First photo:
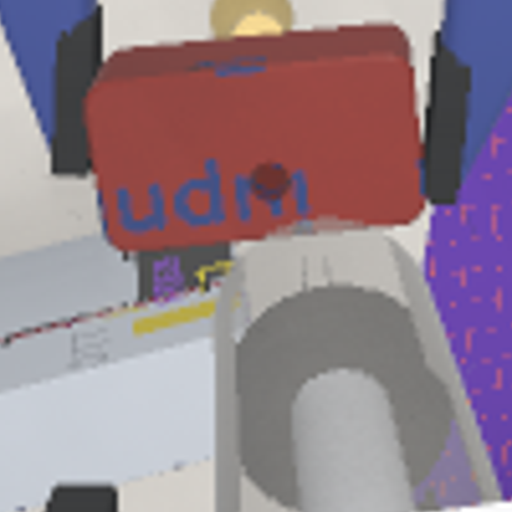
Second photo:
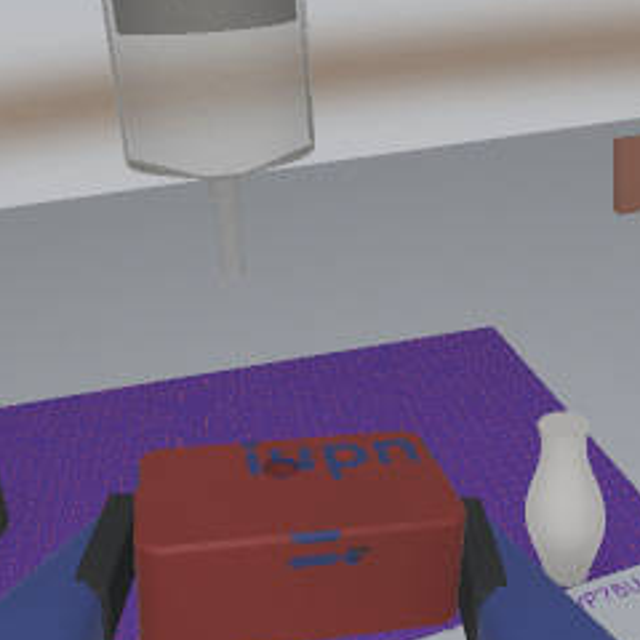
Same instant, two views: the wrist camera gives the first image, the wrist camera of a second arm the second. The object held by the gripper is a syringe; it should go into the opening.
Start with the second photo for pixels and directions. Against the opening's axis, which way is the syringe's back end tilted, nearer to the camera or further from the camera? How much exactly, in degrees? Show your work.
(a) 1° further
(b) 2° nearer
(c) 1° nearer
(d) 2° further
If it were straight, the syringe would be seen about 71° from end-on
It's seen about 69° from end-on
Its back end leans 71 - 69 = 2° nearer to the camera, so its tip points further from the camera
Answer: b
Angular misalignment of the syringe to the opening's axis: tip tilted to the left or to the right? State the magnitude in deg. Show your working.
Tip at (233, 273)
30 mm back along its center line: (207, 26)
If it were straight, that would be at (231, 24)
The difference has a component of 23.5 px to the left
At about 8.87 px/mm, that's 23.5 / 8.87 = 2.6 mm
Its back end leans asin(2.6 / 30) = 5° that way, so its tip points to the right
Answer: 5° right
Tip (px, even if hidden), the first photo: (314, 266)
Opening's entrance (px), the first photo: (270, 182)
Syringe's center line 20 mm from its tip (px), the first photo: (327, 340)
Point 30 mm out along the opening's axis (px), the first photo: (256, 277)
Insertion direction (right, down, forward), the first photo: [-0.04, -0.27, 0.96]
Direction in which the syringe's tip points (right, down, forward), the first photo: [-0.12, -0.24, 0.96]
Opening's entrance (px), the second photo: (281, 467)
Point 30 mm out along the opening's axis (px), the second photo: (284, 261)
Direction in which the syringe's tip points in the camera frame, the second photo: [0.06, 0.93, 0.35]
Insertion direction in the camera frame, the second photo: [-0.03, 0.95, 0.32]
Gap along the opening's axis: 28.7 mm
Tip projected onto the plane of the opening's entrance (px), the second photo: (235, 471)
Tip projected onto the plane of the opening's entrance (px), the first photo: (319, 176)
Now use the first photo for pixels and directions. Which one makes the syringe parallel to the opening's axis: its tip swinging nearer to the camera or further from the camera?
Nearer
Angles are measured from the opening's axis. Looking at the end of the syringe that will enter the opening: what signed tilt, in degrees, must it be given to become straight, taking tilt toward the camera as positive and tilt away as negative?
2°
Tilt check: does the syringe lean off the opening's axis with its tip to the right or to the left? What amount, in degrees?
5° left
